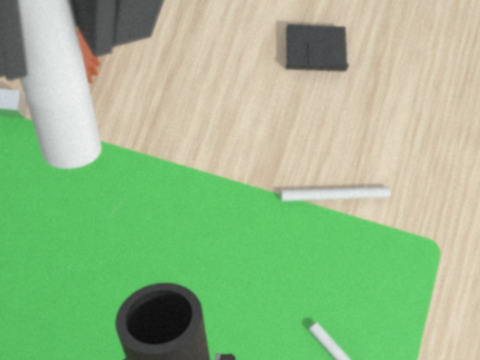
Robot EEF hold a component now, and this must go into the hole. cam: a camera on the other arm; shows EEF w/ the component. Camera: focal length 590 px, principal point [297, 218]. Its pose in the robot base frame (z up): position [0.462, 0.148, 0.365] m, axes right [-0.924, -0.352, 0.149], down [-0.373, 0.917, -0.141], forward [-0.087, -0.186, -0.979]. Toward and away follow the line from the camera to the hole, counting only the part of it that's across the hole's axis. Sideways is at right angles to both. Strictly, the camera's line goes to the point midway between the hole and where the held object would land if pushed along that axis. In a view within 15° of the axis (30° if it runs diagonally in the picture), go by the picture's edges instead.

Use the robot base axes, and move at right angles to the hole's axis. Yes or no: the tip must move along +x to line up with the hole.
No

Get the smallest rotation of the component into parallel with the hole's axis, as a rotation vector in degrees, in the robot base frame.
[-2, 2, 2]

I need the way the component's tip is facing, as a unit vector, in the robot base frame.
[-0.27, 0.55, -0.79]

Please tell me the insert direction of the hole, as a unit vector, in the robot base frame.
[-0.30, 0.52, -0.80]

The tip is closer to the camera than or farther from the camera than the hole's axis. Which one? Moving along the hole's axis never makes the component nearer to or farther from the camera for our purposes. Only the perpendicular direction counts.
Farther

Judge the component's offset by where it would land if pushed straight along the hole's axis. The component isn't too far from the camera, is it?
Yes, it is.
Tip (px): [72, 150]
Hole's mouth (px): [159, 316]
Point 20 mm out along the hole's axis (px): [135, 220]
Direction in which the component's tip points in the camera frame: [-0.06, 0.71, 0.70]
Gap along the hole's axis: 27 mm
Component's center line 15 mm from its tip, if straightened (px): [35, 34]
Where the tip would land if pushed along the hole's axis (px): [116, 287]
